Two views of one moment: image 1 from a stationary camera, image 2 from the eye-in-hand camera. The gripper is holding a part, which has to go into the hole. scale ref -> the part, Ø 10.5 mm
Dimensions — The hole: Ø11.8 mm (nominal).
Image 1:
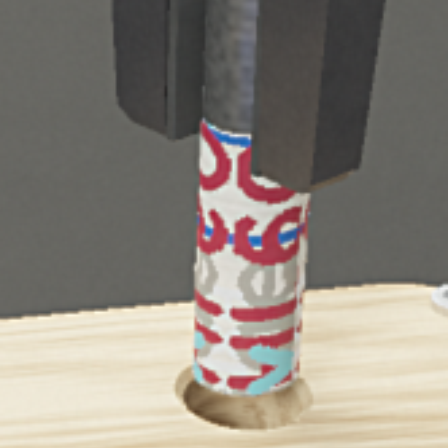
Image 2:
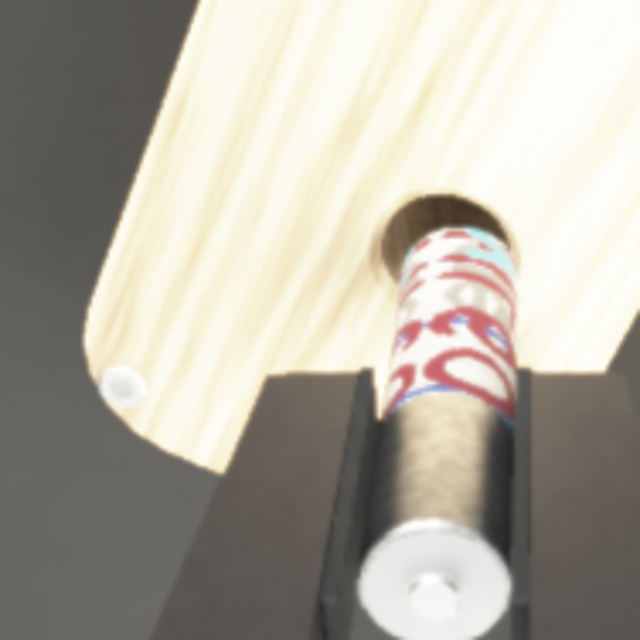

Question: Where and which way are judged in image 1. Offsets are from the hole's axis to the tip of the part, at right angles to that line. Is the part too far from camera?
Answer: Yes
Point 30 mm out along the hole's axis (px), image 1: [283, 120]
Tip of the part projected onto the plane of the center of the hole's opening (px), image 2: [462, 274]
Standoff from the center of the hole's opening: 1 mm
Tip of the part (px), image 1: [245, 374]
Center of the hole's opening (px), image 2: [444, 257]
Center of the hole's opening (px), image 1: [243, 392]
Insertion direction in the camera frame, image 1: [-0.01, 0.75, 0.66]
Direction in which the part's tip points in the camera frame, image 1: [0.06, 0.81, 0.58]
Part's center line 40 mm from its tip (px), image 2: [437, 552]
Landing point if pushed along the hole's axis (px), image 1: [244, 380]
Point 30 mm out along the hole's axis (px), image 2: [376, 443]
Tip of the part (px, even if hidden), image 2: [460, 278]

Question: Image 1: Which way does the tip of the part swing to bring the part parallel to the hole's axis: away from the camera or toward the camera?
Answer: Away

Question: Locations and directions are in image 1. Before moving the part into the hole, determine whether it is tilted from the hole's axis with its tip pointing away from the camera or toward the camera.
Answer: Toward

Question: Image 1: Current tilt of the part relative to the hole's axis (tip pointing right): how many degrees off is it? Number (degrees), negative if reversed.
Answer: 5.0

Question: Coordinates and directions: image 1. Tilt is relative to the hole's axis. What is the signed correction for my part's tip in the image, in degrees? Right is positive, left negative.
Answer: -5.0°
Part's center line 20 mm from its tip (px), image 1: [254, 187]
